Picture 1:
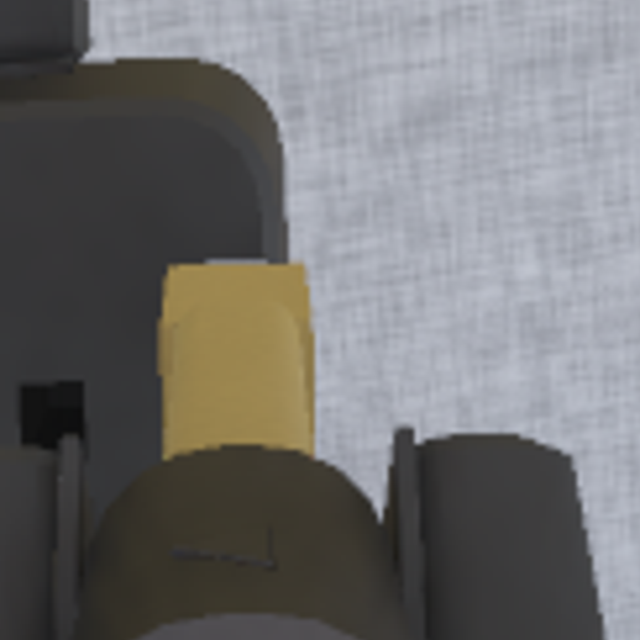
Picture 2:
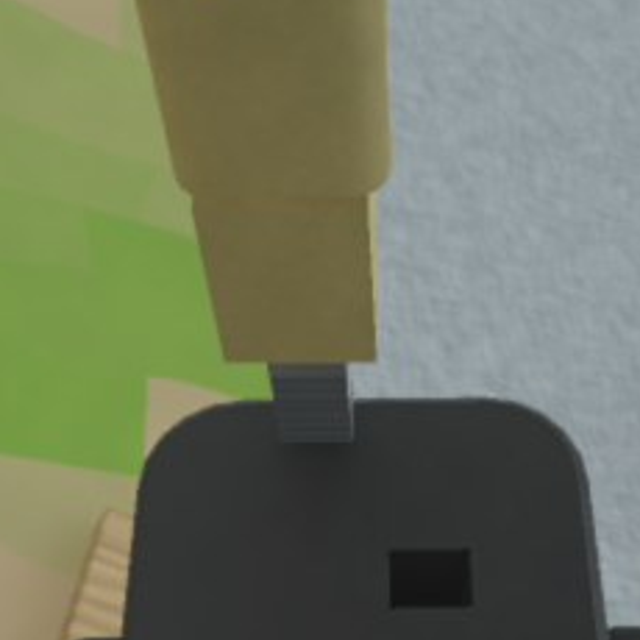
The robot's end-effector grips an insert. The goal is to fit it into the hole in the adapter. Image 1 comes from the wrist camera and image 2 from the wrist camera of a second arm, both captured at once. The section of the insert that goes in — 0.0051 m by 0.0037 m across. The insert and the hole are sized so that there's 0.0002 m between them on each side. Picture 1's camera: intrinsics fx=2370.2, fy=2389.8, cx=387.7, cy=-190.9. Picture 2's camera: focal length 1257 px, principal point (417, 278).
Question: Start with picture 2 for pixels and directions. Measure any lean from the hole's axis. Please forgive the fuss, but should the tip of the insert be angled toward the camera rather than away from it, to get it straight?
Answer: No
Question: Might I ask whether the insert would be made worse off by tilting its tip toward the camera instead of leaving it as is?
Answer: Yes
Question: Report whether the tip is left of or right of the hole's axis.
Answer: left
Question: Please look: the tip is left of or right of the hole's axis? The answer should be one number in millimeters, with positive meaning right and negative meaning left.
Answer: -8
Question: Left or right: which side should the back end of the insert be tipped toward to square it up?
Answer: Right
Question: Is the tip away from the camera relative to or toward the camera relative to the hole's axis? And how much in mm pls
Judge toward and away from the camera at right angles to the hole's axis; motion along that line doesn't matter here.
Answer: 12 mm away
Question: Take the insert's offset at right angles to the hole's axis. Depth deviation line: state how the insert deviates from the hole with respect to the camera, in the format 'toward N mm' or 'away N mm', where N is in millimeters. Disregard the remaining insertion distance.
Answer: away 12 mm
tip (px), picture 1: (236, 298)
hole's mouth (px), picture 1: (52, 425)
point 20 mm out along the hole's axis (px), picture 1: (4, 543)
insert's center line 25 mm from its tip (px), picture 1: (238, 407)
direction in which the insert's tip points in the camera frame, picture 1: [-0.07, -0.02, 1.00]
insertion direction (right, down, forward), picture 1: [-0.01, -0.06, 1.00]
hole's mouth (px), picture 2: (430, 578)
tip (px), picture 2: (318, 421)
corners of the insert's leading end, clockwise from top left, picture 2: (284, 400), (354, 399), (352, 443), (280, 444)
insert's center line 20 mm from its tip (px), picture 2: (294, 235)
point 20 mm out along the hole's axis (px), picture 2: (444, 426)
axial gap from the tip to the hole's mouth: 0 mm
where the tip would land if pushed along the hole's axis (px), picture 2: (318, 423)
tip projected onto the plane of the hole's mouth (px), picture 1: (237, 297)
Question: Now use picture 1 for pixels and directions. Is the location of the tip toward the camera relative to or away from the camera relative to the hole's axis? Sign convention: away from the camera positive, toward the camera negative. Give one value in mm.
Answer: -11
